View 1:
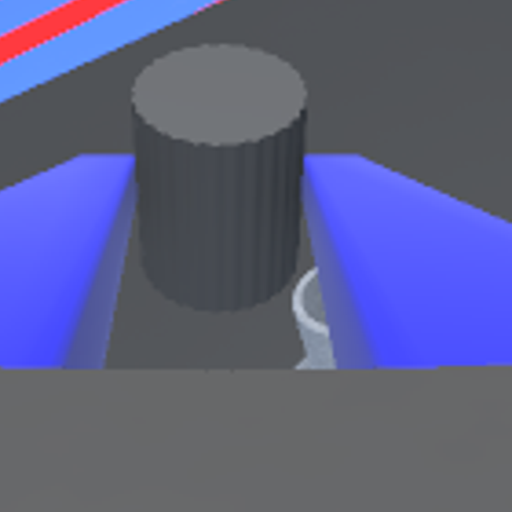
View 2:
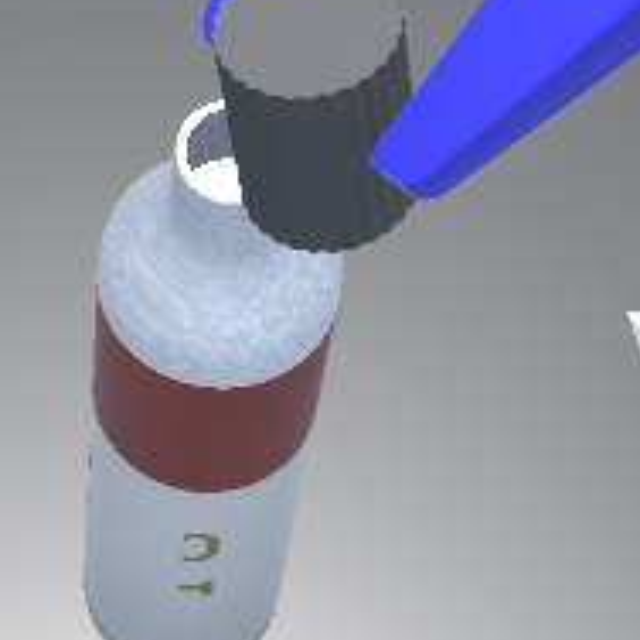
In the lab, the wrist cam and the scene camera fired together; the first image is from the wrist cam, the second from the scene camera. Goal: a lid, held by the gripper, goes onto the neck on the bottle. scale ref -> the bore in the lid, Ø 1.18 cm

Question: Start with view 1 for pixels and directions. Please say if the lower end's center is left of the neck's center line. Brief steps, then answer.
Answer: Lower end at (219, 256), neck at (343, 293)
Gap along the axis ≈ 8.9 mm
Pushed straight on, it lands at (240, 314)
Its miss has a component of 104.9 px left
Scale that way ≈ 9.48 px/mm
Offset = 104.9 / 9.48 = 11.1 mm
So: yes
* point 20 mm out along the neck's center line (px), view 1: (306, 150)
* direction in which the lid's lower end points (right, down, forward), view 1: [0.00, 0.83, 0.56]
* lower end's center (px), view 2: (330, 181)
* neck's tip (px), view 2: (234, 151)
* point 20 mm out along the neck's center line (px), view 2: (249, 32)
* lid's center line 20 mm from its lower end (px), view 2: (307, 27)
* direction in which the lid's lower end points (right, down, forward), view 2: [0.15, 0.53, 0.83]
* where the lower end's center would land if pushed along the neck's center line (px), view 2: (321, 230)
